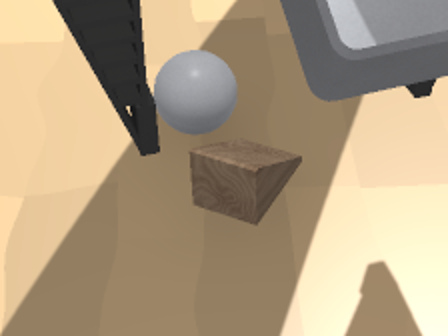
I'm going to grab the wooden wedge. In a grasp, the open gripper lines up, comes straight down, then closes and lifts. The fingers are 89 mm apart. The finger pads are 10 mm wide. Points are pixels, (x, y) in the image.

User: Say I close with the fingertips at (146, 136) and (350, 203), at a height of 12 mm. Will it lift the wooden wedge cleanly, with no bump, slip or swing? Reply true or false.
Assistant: true
